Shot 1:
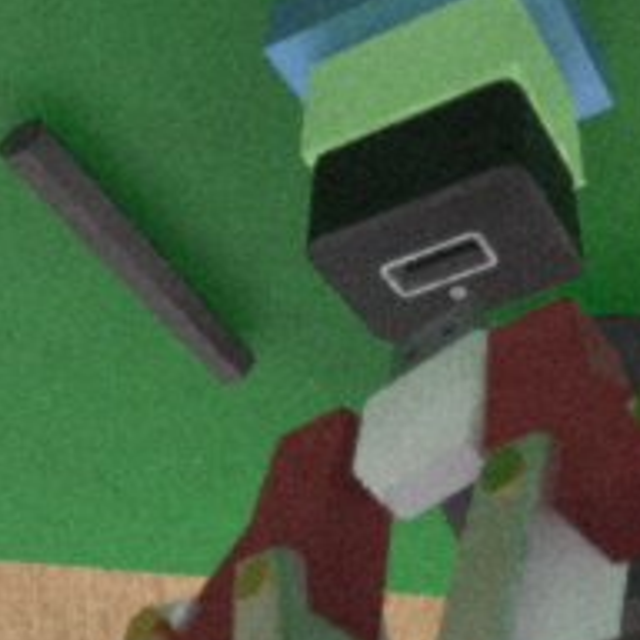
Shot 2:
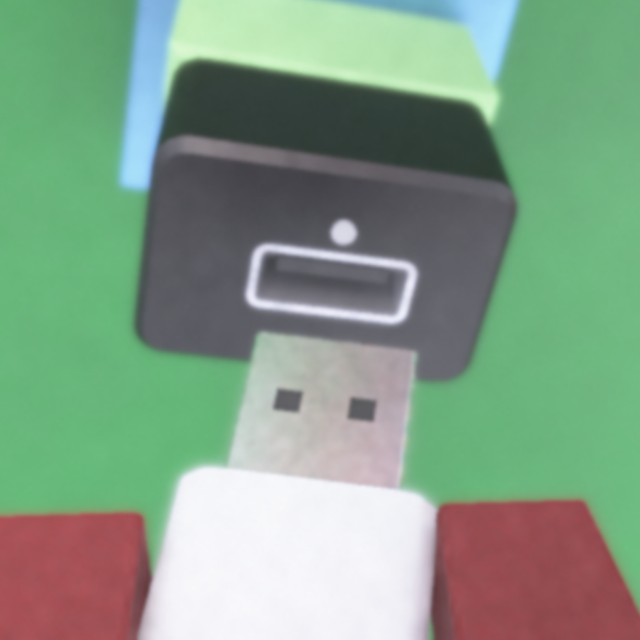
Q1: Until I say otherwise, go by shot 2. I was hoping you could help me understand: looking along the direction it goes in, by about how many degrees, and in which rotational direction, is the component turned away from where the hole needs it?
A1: 9° counterclockwise
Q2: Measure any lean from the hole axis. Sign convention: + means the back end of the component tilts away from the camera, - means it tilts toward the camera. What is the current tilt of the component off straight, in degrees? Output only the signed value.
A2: +17
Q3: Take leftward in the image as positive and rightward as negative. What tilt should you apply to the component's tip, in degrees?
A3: 12°
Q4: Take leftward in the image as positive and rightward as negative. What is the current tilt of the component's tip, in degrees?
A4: -12°
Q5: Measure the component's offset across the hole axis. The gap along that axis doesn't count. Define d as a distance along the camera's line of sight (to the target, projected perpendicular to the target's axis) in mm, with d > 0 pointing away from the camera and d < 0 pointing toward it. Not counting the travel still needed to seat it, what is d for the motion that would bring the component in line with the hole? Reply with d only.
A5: 0.8
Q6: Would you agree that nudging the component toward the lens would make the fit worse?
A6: Yes
